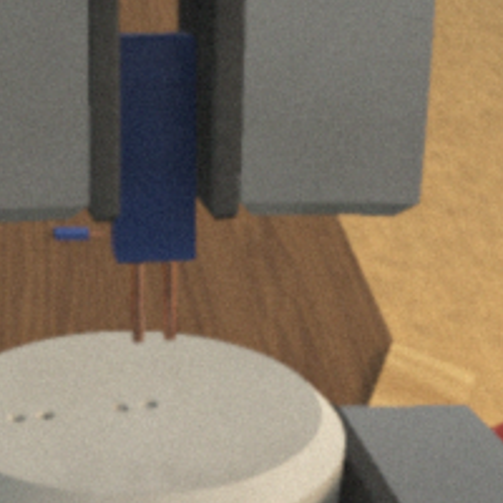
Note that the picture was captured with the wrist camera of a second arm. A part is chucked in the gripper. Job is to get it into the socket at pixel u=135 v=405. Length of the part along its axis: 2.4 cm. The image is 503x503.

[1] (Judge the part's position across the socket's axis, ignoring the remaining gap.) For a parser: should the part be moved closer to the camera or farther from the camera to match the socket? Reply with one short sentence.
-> It should be moved farther from the camera.

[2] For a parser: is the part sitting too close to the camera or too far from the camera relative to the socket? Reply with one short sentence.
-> It is too close to the camera.

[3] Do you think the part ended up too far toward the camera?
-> Yes

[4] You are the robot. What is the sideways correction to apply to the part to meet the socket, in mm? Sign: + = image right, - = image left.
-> -1 mm

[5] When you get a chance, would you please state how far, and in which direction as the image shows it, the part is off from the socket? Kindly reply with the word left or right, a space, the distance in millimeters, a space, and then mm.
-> right 1 mm

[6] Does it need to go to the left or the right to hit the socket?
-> left
